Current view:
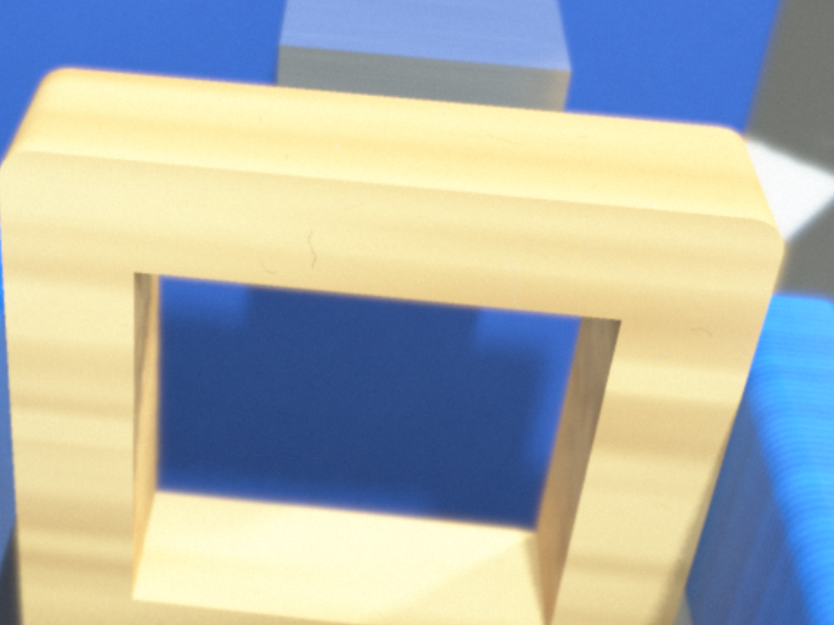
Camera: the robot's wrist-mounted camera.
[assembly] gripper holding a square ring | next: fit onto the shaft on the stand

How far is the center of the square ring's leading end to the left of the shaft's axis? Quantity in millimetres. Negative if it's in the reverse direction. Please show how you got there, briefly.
Leading end at (360, 368), shaft at (409, 177)
Gap along the axis ≈ 14.1 mm
Pushed straight on, it lands at (365, 256)
Its miss has a component of 41.2 px to the left
Scale that way ≈ 11.93 px/mm
Offset = 41.2 / 11.93 = 3.5 mm
Answer: +3.5
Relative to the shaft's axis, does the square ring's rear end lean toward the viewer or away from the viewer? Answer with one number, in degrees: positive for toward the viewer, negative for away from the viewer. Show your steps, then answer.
Leading end at (360, 368)
10 mm back along its center line: (355, 463)
If it were straight, that would be at (355, 464)
The difference has a component of 0.9 px toward the viewer
At about 10.23 px/mm, that's 0.9 / 10.23 = 0.1 mm
Its rear end leans asin(0.1 / 10) = 1° that way, so its leading end points away from the viewer
Answer: +1
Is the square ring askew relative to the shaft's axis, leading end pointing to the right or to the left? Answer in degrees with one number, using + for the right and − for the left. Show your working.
Leading end at (360, 368)
10 mm back along its center line: (355, 463)
If it were straight, that would be at (355, 464)
The difference has a component of 0.0 px to the right
At about 14.18 px/mm, that's 0.0 / 14.18 = 0.0 mm
Its rear end leans asin(0.0 / 10) = 0° that way
Answer: 0
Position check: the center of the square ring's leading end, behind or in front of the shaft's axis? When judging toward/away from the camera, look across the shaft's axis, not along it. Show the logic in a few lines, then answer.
Leading end at (360, 368), shaft at (409, 177)
Gap along the axis ≈ 14.1 mm
Pushed straight on, it lands at (365, 256)
Its miss has a component of 80.0 px away from the viewer
Scale that way ≈ 9.67 px/mm
Offset = 80.0 / 9.67 = 8.3 mm
Answer: Behind
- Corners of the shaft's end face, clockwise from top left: (279, 44), (571, 70), (528, 299), (265, 273)
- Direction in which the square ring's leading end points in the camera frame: [0.09, -0.50, 0.86]
